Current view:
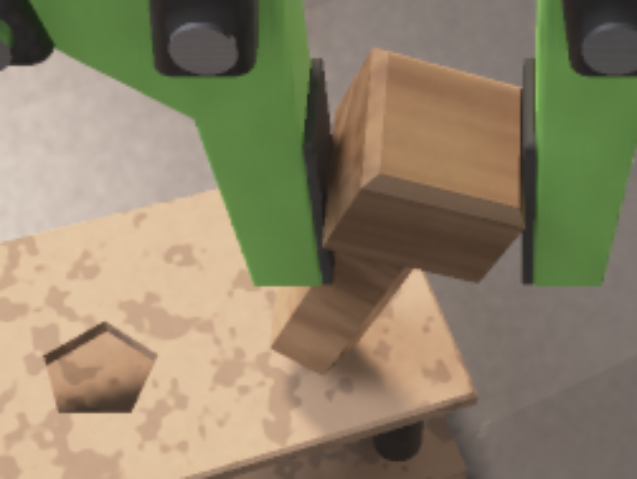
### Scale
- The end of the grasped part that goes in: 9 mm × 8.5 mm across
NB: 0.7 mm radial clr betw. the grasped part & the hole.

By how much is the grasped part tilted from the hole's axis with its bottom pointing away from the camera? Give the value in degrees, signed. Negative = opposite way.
8
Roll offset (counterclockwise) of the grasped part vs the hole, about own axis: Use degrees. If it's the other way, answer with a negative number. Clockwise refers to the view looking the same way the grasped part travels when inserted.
-21
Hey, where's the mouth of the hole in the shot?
(99, 370)
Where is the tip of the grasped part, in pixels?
(311, 330)
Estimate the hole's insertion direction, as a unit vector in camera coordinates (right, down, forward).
[-0.09, 0.62, 0.78]
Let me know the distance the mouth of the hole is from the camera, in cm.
15.7 cm
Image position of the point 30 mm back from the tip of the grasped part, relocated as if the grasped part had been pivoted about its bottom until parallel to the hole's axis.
(310, 123)
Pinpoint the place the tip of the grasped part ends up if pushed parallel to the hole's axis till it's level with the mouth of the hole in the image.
(312, 346)
